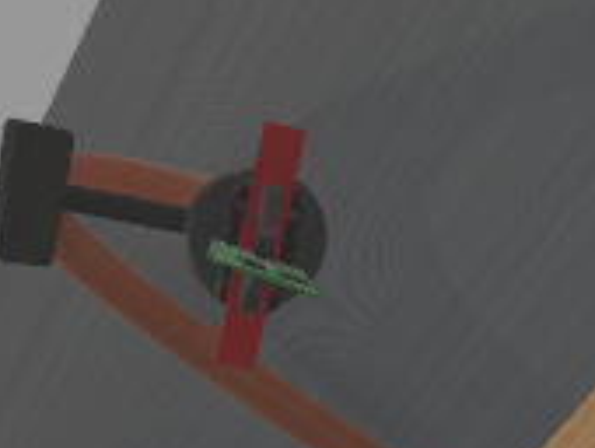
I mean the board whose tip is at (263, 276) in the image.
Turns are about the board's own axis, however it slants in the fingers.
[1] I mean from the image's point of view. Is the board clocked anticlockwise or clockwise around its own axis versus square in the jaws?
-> clockwise
